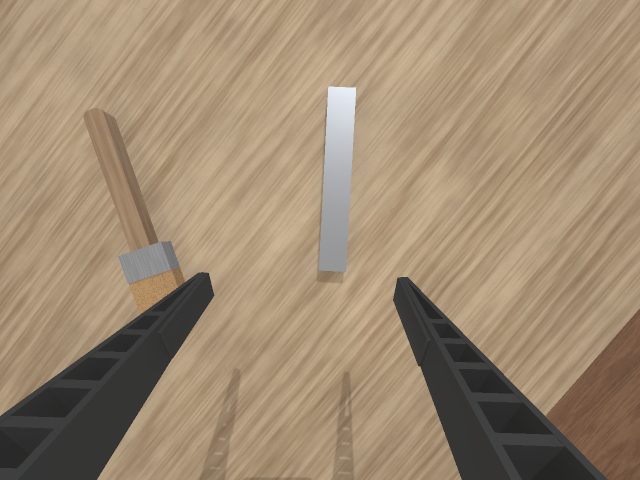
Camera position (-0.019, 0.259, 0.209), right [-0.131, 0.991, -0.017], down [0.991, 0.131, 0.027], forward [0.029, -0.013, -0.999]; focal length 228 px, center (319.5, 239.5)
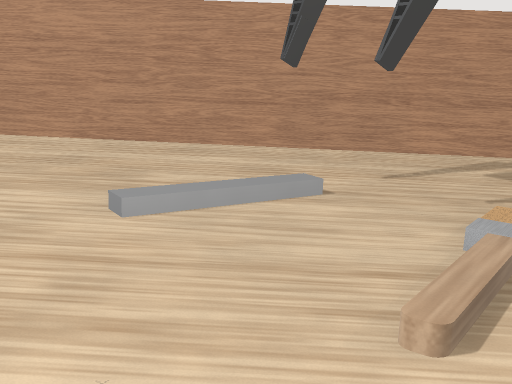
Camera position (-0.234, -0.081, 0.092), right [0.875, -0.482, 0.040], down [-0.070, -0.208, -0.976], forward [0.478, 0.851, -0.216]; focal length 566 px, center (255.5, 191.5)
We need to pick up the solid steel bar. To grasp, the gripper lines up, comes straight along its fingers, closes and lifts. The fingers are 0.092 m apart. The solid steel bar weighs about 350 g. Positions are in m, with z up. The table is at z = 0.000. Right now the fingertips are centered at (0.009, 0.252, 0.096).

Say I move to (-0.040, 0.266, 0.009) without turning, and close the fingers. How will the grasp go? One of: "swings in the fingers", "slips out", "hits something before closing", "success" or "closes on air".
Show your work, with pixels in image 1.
Open fingertips: (282, 209) and (387, 212)
Their height above the table: 0.009 m
Way in: clear.
The fingers overlap it by 0.007 m from their tips.
Width at the pads: 0.023 m
Once gripped, the pads press on it head-on.
Weight: about 350 g
Center of mass: (336, 181)
The pads can hold that.
Answer: success

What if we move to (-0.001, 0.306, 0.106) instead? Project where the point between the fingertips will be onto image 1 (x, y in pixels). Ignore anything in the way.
(421, 286)

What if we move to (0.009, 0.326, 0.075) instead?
(431, 295)
